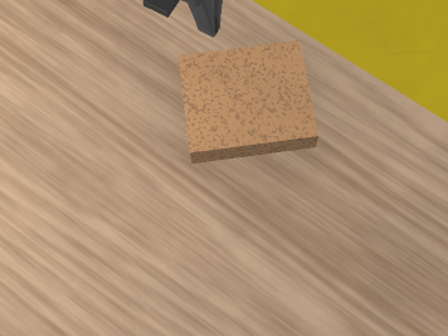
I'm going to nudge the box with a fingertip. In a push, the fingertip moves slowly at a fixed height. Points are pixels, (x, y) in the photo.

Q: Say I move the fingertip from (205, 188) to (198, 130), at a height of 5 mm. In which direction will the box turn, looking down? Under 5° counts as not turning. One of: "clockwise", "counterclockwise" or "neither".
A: clockwise
